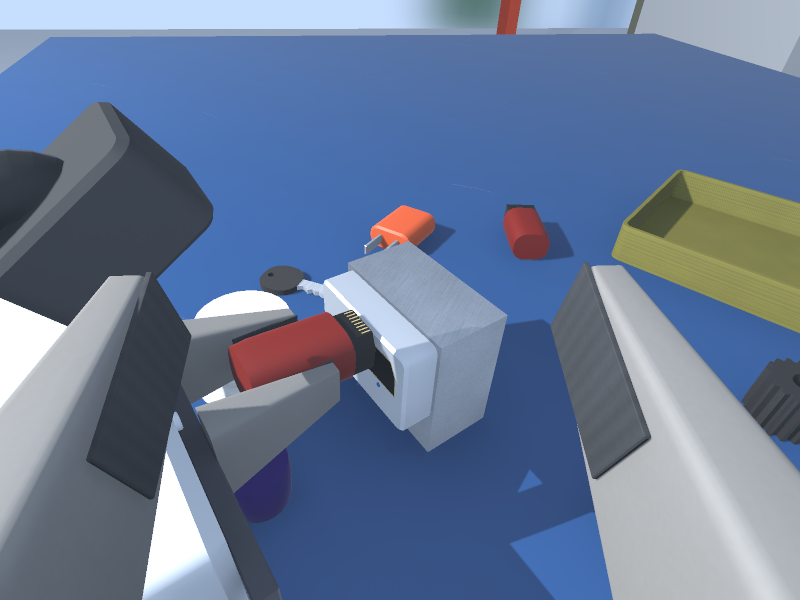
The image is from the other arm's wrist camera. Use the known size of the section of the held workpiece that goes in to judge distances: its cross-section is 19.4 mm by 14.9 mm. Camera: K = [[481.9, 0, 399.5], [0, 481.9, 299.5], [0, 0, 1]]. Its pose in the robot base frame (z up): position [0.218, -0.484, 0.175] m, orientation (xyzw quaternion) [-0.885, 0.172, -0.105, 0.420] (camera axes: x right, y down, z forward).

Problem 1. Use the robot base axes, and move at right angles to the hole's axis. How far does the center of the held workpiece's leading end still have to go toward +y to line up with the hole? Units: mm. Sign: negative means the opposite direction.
-8.4

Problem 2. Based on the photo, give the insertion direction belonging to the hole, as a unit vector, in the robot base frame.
[0.97, 0.22, 0.00]

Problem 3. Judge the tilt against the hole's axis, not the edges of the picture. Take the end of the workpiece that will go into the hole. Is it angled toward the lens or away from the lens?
Away from the lens

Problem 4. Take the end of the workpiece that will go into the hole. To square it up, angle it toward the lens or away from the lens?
Toward the lens

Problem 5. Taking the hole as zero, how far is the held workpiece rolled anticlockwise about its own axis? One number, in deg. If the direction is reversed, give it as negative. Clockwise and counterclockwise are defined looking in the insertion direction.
-2

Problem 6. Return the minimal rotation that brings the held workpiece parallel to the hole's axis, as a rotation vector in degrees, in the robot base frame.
[1, -3, 1]

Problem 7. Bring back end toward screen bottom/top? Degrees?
Toward screen bottom, 3°
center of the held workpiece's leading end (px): [361, 335]
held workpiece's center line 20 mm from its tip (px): [311, 354]
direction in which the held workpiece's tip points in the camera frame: [0.81, -0.29, 0.51]
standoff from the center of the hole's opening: 2.2 mm
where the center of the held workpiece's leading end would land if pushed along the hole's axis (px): [366, 333]
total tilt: 3 deg
